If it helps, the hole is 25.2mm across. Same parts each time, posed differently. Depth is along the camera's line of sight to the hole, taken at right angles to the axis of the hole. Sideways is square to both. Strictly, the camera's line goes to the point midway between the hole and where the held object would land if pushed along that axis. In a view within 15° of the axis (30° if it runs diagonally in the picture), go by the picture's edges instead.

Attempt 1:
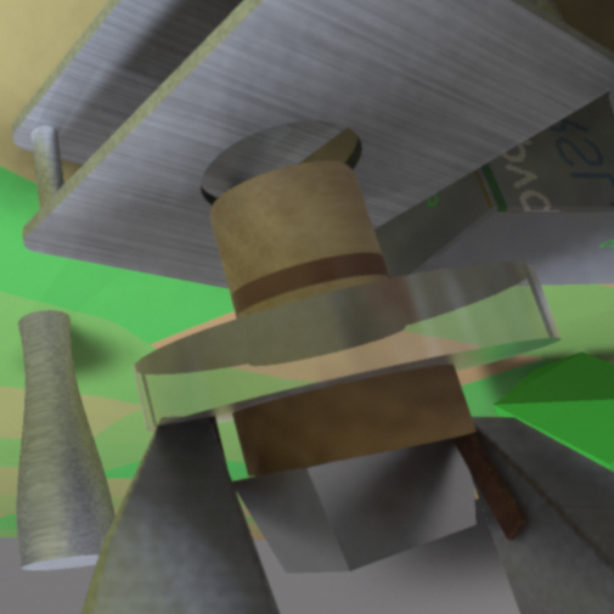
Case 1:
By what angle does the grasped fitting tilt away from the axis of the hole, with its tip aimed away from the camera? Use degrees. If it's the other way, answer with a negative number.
-12
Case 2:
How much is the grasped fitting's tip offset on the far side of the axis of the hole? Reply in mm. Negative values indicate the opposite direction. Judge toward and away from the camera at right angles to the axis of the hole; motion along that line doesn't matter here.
2.1
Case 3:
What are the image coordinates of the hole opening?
(279,171)
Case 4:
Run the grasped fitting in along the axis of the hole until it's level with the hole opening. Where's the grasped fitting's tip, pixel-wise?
(275,179)

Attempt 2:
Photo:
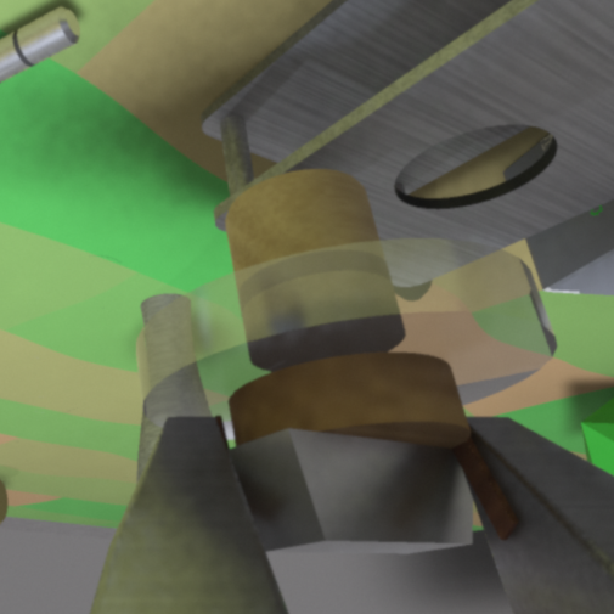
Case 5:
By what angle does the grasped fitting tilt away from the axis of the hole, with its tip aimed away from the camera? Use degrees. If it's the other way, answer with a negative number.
-1
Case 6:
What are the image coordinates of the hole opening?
(472,170)
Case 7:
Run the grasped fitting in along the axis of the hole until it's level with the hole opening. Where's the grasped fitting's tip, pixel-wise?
(287,176)

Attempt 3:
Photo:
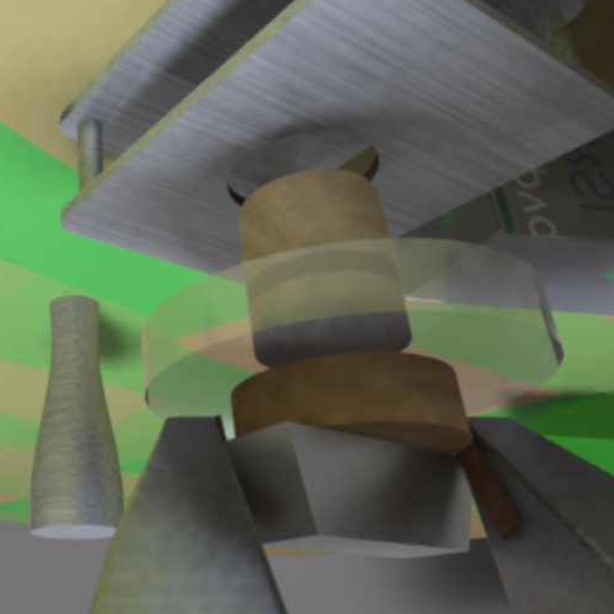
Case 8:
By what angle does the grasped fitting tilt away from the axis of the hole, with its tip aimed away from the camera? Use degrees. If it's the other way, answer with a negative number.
0
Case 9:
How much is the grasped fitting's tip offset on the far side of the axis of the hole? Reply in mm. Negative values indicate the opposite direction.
0.0
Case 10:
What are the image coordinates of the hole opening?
(301,177)
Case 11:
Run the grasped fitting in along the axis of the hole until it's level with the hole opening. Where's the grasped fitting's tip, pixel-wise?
(301,177)

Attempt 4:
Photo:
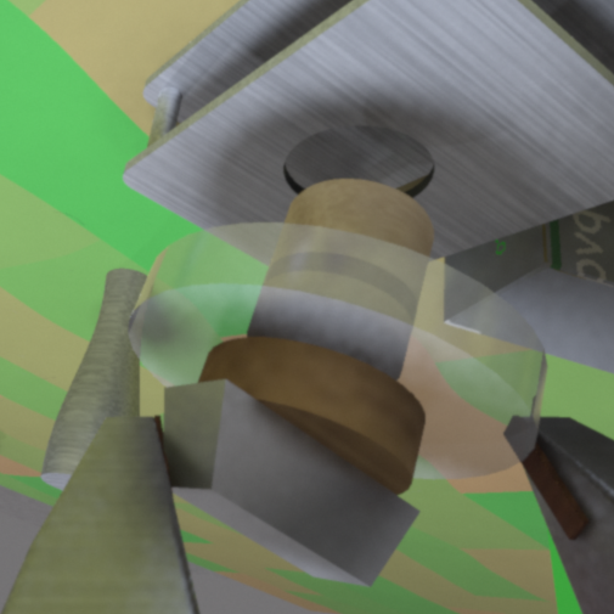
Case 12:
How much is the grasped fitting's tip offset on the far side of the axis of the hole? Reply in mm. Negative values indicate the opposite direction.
-3.9
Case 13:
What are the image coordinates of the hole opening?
(356,171)
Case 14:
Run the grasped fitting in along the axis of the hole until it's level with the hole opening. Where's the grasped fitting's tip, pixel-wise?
(364,158)

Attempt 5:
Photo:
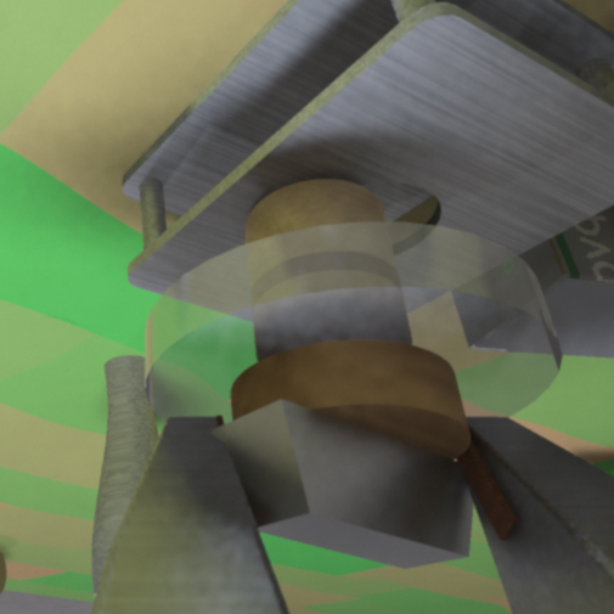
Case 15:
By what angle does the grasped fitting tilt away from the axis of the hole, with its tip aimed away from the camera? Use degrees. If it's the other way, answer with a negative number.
2
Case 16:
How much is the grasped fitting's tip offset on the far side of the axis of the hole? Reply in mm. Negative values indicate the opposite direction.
-7.3
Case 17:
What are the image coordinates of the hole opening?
(364,227)
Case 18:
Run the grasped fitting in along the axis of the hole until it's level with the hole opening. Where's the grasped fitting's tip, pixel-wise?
(311,216)

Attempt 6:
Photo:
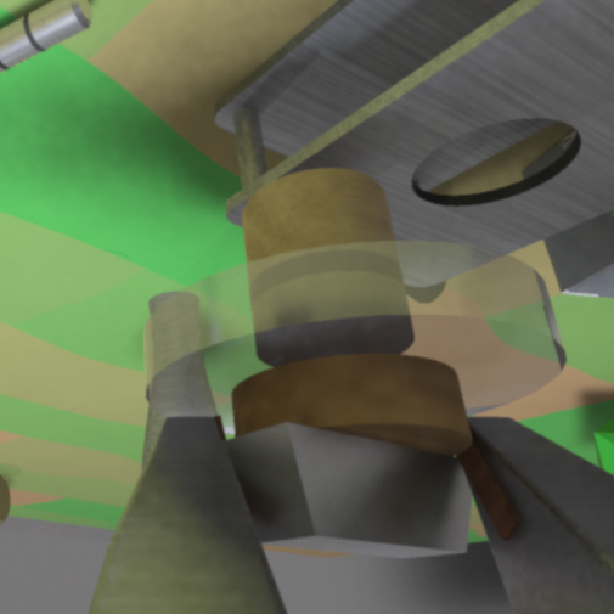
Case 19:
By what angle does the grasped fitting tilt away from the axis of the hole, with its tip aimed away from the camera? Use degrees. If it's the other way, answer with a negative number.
0
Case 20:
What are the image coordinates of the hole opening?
(492,166)
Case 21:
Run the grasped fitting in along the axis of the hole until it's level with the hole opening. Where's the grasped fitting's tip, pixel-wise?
(306,177)

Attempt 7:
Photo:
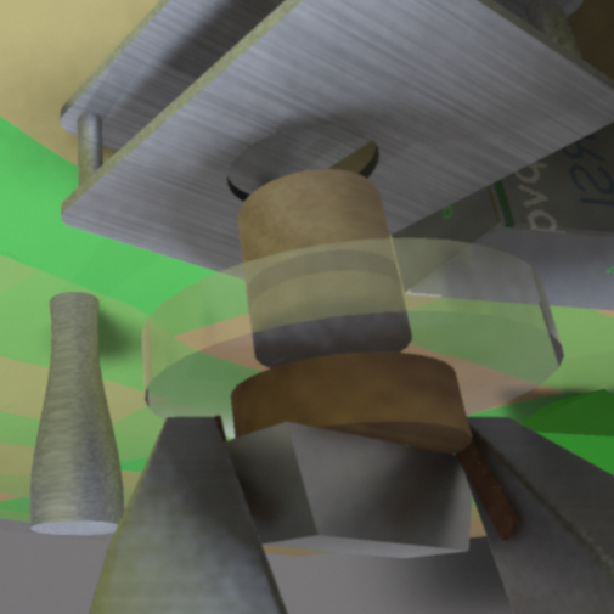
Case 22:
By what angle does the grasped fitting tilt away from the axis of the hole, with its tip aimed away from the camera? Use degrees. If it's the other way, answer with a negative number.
0
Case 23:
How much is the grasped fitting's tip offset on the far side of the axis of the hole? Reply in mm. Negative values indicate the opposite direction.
0.4
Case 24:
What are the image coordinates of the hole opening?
(301,170)
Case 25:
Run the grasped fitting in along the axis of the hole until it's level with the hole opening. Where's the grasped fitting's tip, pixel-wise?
(300,171)
